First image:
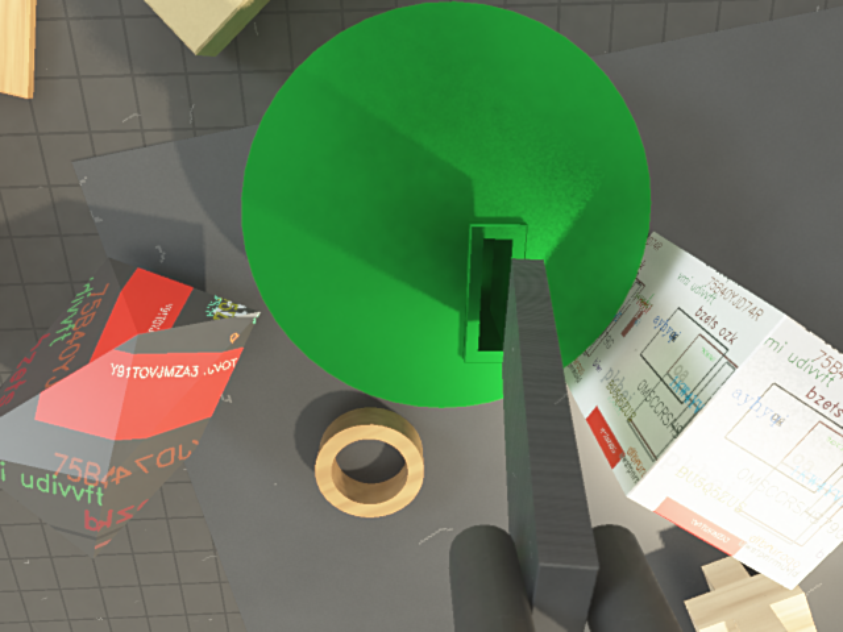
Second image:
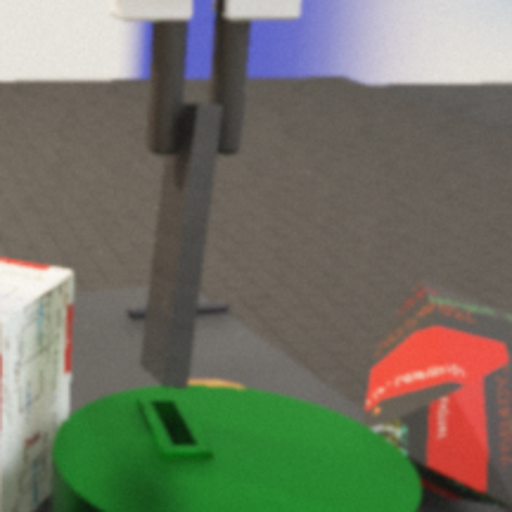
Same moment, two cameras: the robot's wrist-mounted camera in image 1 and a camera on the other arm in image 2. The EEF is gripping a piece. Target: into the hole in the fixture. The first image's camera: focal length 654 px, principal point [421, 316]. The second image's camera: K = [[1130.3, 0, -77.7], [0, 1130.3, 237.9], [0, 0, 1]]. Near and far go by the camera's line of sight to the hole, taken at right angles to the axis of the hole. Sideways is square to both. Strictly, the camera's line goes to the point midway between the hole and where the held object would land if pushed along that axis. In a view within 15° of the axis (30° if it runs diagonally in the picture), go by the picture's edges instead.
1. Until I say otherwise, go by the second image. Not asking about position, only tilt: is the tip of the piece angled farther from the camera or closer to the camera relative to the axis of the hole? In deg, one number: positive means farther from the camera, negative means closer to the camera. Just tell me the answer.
-12
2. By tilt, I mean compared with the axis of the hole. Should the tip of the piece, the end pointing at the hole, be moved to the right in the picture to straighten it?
Yes
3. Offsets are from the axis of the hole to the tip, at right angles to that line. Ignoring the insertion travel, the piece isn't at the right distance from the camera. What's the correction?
Move it farther from the camera.
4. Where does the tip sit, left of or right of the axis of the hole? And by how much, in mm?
4 mm left
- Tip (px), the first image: [521, 316]
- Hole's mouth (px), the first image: [494, 296]
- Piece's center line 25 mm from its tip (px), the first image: [528, 382]
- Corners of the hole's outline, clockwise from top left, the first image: [483, 238], [513, 238], [505, 351], [477, 351]
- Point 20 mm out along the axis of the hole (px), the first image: [507, 325]
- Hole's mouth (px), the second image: [173, 422]
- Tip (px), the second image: [162, 376]
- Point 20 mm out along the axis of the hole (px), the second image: [177, 359]
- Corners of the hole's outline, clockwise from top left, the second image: [150, 400], [173, 400], [198, 445], [172, 445]
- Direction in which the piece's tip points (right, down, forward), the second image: [-0.10, 0.99, 0.10]
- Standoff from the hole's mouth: 15 mm
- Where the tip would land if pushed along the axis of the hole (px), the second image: [159, 422]
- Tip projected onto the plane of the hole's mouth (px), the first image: [511, 295]
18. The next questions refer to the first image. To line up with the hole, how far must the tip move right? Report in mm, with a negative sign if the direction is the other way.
-4
